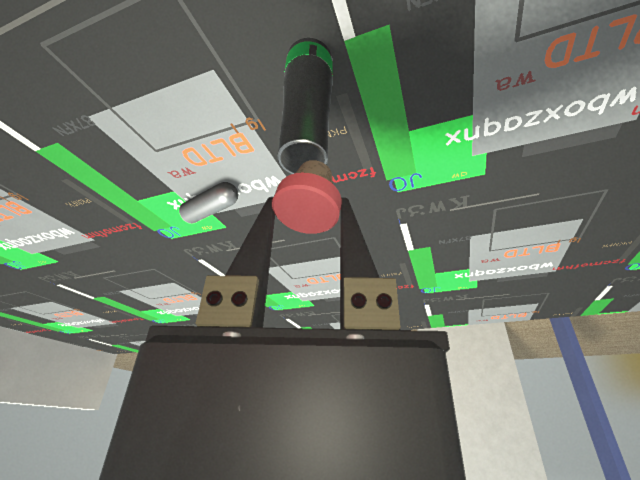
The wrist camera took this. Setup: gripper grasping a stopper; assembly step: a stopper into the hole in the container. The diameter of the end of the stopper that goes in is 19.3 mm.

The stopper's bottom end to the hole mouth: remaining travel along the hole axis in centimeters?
0.8 cm

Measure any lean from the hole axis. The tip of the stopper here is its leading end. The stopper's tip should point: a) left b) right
a

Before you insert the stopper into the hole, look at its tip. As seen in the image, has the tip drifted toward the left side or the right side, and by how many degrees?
The right side, 8.7 degrees

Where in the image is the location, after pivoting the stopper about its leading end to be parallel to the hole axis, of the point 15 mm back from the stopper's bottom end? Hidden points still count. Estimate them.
(314, 201)

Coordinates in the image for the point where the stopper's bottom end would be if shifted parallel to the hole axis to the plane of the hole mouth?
(316, 161)

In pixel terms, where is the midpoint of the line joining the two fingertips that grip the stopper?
(308, 199)

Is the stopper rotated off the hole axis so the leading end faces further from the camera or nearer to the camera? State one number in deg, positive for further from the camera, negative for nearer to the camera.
7.4

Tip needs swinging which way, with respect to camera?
Toward the camera.

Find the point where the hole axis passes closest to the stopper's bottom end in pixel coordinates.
(301, 172)

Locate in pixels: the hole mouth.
(302, 159)

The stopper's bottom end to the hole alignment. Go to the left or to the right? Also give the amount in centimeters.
Left, 0.6 cm

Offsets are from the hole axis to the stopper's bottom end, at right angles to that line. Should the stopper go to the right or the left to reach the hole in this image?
The left

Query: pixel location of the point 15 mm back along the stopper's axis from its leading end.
(309, 197)

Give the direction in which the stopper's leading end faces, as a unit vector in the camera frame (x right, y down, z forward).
[0.15, -0.76, 0.63]

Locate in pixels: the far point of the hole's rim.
(302, 174)

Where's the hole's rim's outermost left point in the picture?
(280, 158)

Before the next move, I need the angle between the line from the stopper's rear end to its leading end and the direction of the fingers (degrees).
11.4°

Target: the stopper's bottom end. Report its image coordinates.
(315, 174)
